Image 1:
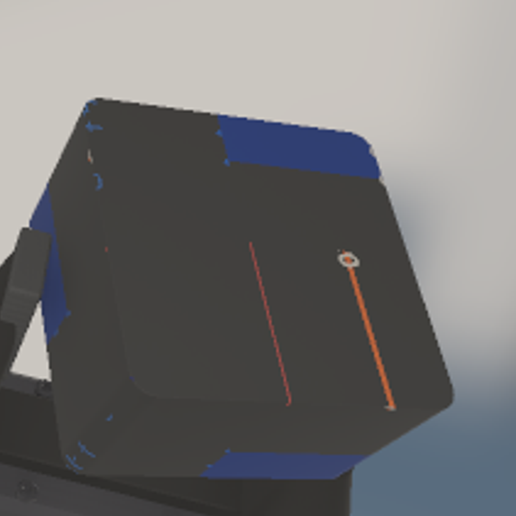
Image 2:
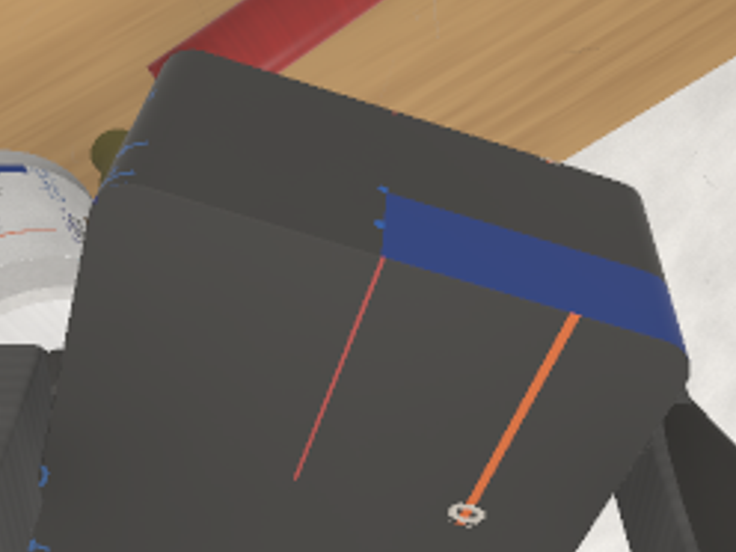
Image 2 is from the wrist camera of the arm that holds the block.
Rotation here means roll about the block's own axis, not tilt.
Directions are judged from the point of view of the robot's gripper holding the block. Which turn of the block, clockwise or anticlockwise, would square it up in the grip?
anticlockwise
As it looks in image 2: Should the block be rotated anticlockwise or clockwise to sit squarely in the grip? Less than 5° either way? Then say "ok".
anticlockwise
